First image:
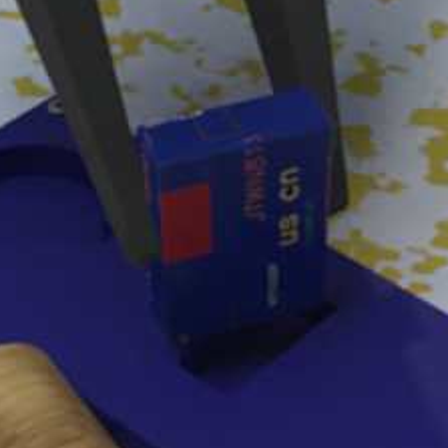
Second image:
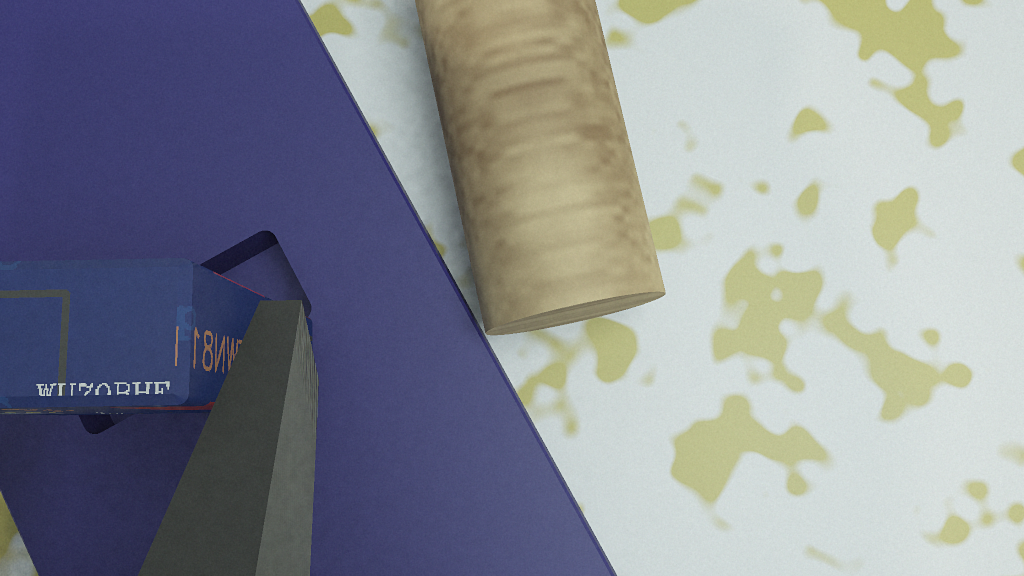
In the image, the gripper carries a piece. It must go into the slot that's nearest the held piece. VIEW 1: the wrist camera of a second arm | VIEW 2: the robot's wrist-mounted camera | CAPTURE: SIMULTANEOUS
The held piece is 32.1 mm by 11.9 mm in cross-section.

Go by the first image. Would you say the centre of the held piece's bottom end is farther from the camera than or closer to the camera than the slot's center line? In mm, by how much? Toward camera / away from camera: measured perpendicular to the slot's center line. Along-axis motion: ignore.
Farther, 3 mm
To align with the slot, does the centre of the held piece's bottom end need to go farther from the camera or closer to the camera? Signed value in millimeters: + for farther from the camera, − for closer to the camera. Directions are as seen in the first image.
-3
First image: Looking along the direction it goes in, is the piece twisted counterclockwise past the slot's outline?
No.
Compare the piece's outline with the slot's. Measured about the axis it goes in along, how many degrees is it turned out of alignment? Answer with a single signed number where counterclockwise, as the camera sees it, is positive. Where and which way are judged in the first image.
-28 degrees
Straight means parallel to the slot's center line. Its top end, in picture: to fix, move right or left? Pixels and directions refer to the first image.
right
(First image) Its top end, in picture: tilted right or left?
left
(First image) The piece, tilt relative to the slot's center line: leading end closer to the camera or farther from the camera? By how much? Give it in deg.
Farther, 2°
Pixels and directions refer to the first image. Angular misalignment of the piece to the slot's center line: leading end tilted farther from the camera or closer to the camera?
Farther
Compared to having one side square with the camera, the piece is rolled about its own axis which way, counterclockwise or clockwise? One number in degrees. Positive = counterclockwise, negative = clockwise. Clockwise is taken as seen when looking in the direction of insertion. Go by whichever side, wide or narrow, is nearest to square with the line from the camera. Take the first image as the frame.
20
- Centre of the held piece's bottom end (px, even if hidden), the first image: (238, 307)
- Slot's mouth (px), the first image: (259, 334)
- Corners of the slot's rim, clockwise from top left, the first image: (174, 363), (288, 276), (340, 307), (227, 397)
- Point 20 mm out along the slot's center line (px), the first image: (262, 255)
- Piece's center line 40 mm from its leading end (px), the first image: (235, 140)
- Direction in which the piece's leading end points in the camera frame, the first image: [-0.02, 0.63, 0.78]
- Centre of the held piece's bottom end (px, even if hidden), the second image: (187, 366)
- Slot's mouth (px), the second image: (180, 331)
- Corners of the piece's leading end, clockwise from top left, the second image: (71, 328), (307, 324), (306, 404), (66, 408)
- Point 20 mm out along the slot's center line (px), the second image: (106, 316)
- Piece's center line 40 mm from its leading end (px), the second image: (12, 337)
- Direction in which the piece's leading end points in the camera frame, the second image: [0.01, 0.15, 0.99]
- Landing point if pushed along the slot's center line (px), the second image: (199, 367)
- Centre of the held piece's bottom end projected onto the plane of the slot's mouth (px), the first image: (237, 321)
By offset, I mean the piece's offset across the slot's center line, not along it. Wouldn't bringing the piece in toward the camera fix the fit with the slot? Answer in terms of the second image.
No
